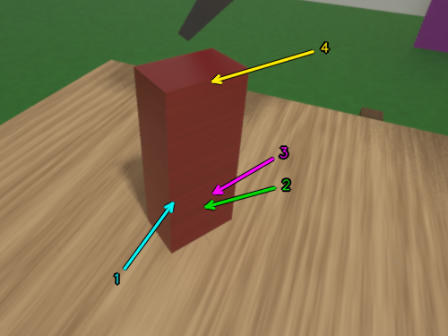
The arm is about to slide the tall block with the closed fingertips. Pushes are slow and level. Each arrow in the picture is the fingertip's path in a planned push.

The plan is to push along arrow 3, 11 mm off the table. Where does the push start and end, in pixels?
From (272, 158) to (214, 193)

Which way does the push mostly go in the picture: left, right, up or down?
left

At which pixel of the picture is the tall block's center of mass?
(190, 155)

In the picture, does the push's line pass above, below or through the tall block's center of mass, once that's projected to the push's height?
Through it

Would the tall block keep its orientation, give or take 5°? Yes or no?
Yes
